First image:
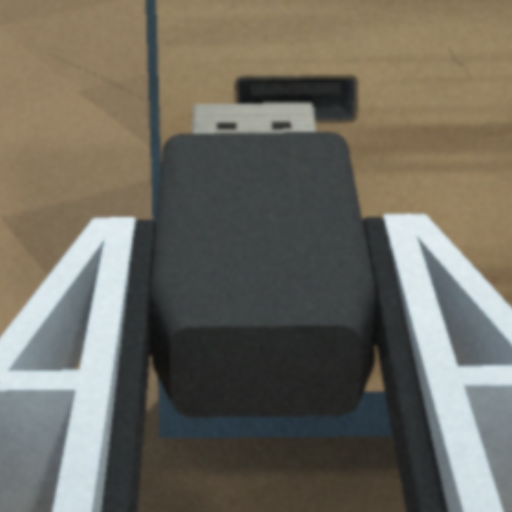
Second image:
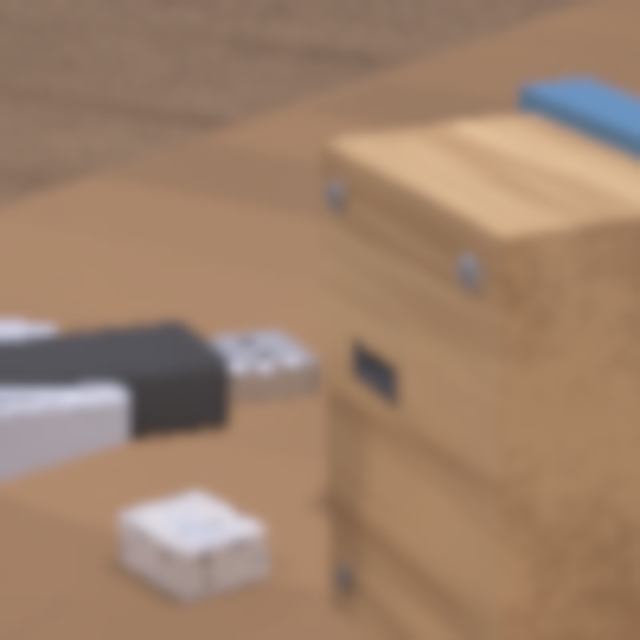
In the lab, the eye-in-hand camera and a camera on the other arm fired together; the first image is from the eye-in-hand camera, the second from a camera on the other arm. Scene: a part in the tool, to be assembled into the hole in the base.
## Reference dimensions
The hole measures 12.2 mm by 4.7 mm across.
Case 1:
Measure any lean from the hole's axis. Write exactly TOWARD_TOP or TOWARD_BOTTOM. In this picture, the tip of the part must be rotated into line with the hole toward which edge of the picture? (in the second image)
TOWARD_TOP
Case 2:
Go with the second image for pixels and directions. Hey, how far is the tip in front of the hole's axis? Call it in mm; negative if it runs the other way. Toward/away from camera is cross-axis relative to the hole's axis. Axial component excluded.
-4.0
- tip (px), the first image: (253, 123)
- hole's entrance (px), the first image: (296, 99)
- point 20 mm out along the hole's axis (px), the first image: (306, 191)
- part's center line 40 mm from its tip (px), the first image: (263, 337)
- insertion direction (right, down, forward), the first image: [0.01, -0.28, 0.96]
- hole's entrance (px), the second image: (375, 373)
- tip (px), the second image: (298, 362)
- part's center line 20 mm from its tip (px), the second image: (142, 380)
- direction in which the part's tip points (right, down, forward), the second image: [0.95, -0.09, 0.31]
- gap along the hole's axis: 7.8 mm
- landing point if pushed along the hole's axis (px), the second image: (358, 352)
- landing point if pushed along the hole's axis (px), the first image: (251, 90)
